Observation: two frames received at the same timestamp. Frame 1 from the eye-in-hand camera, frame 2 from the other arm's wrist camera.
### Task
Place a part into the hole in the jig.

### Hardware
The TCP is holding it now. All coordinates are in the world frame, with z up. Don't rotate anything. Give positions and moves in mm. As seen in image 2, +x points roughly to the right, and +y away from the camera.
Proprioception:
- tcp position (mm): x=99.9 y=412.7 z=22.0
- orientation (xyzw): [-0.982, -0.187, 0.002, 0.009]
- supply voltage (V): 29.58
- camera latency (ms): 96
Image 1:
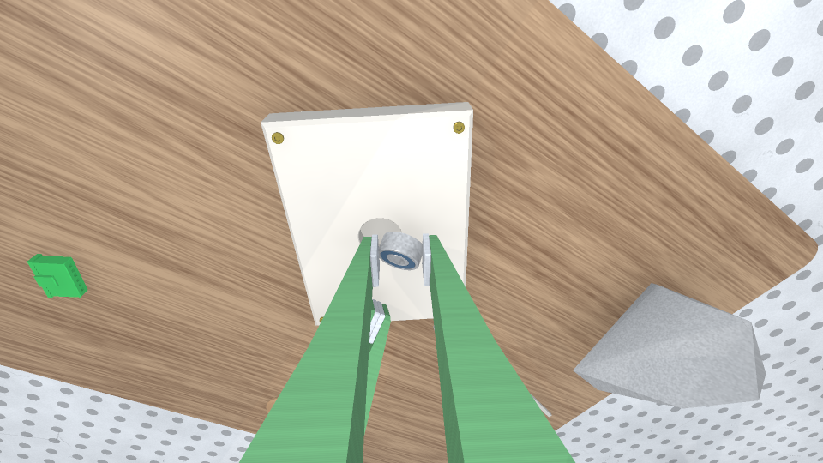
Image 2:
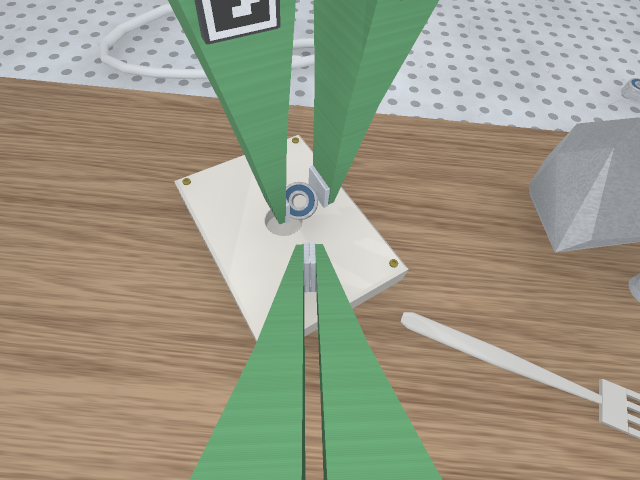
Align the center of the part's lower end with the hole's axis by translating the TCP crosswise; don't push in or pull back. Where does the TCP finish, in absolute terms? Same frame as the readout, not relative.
x=91.1 y=407.6 z=22.0
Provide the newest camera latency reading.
96 ms
